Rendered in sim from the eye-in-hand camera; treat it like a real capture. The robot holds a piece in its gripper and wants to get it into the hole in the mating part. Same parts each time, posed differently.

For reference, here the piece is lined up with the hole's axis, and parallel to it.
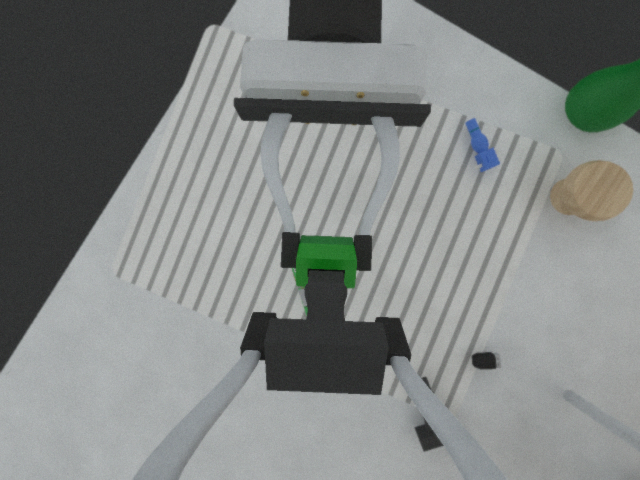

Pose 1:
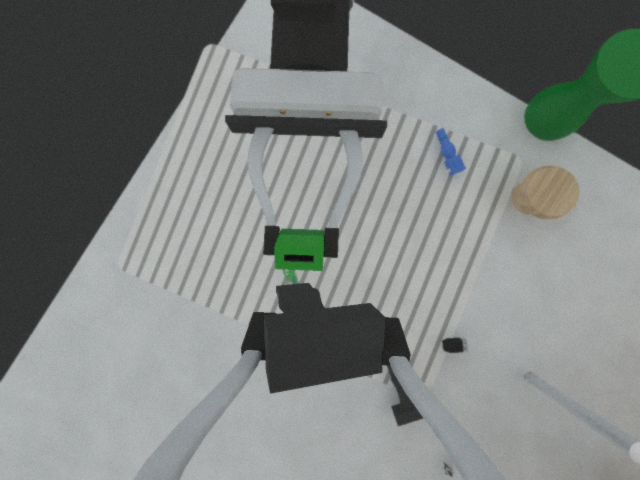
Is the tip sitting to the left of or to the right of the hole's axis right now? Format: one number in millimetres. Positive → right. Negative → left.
-1
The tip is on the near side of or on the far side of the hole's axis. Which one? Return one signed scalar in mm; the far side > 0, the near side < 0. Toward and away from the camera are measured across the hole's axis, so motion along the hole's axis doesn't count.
-3
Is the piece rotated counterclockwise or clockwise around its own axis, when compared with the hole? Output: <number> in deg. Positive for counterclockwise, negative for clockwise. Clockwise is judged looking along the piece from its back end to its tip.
0
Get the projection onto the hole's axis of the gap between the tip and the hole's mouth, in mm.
43 mm

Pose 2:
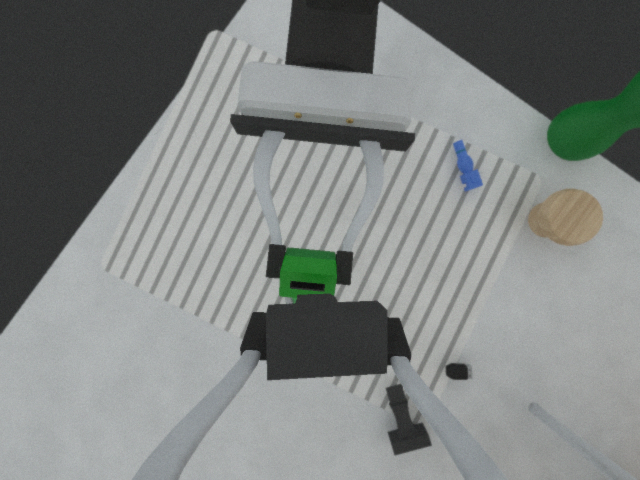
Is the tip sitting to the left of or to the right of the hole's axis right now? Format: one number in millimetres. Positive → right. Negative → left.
4
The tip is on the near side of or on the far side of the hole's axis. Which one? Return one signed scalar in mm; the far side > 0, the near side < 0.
0
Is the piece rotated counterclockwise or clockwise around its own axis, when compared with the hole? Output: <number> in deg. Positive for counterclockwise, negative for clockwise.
5
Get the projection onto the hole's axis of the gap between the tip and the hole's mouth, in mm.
10 mm

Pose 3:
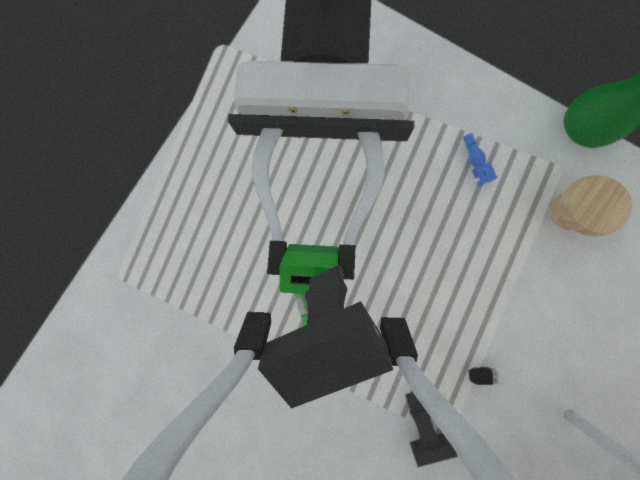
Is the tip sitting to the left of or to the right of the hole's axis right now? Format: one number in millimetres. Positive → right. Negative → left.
10
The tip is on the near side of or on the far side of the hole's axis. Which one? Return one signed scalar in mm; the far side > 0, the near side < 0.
-9
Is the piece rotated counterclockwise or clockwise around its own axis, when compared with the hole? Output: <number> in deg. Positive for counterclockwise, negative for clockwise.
31
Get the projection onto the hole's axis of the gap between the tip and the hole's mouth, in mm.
4 mm

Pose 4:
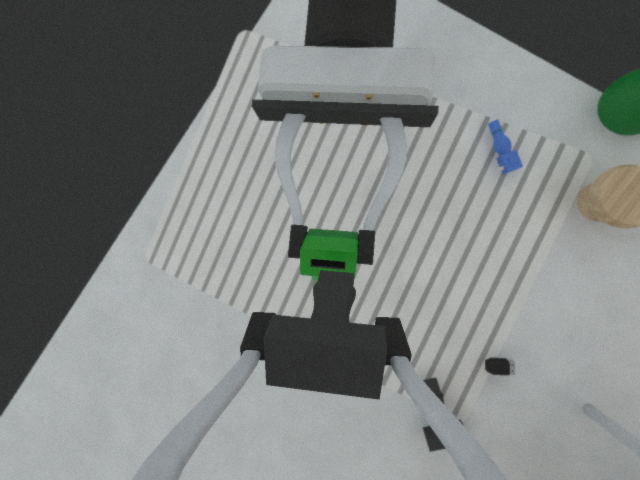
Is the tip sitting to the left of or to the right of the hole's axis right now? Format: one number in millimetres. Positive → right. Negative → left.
6
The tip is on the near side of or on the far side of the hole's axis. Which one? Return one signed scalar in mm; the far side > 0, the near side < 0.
-2
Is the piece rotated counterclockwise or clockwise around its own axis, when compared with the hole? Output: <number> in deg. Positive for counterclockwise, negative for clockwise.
0
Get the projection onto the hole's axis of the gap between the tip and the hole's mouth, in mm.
13 mm

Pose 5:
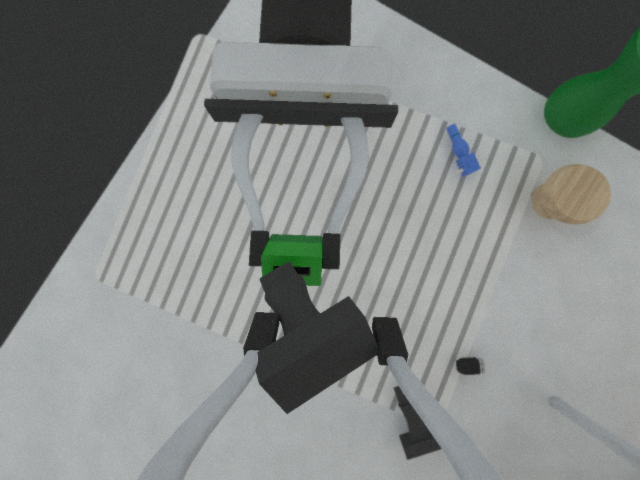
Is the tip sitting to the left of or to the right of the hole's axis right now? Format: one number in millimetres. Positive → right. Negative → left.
-9
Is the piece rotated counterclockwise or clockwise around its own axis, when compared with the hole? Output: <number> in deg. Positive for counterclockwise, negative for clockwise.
25
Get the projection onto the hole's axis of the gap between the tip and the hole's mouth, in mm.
4 mm

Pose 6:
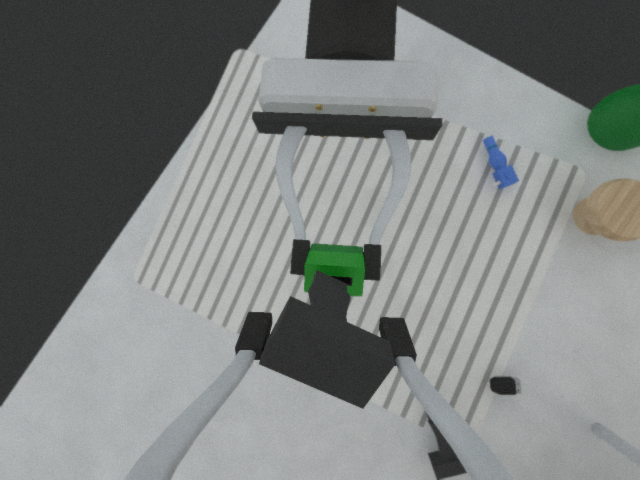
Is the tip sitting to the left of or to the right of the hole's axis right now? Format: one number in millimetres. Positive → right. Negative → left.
-2
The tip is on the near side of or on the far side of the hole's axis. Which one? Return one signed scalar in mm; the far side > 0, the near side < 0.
-1
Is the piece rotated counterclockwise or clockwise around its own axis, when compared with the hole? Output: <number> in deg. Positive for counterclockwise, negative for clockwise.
-24
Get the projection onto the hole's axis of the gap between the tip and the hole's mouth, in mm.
0 mm

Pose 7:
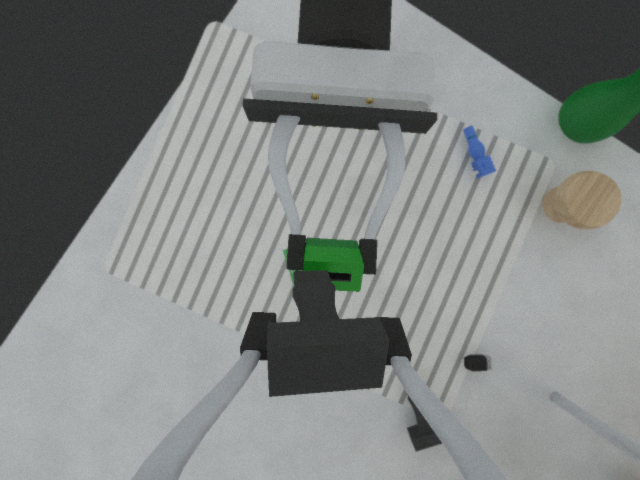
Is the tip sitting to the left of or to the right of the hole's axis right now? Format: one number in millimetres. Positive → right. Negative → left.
-13
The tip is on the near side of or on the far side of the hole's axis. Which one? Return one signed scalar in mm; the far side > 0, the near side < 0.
-3
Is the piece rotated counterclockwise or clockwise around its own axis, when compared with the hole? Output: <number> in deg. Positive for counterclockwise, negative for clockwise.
2
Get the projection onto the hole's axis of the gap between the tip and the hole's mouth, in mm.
1 mm
